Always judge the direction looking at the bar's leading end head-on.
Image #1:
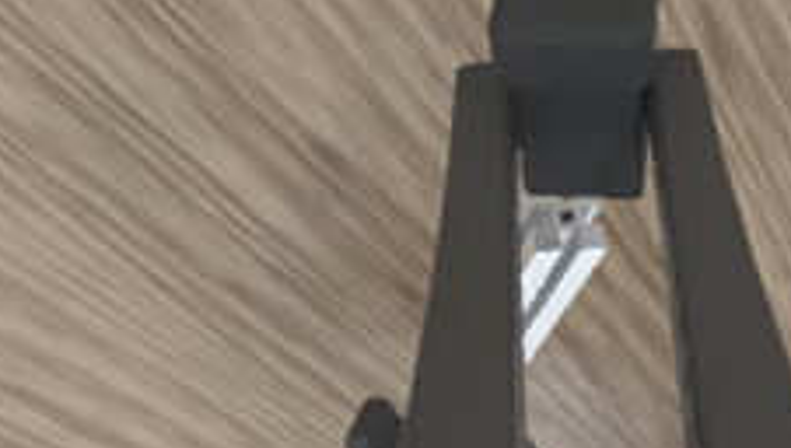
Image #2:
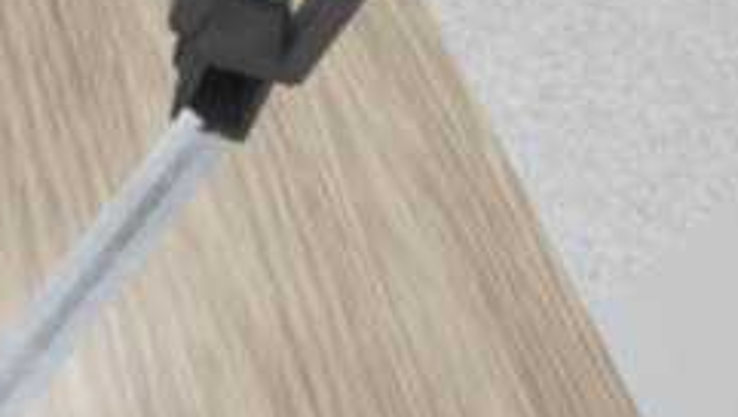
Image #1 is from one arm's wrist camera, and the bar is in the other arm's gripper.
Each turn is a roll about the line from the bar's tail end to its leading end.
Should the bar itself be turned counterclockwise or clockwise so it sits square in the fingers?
clockwise
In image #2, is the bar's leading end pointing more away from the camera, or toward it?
away
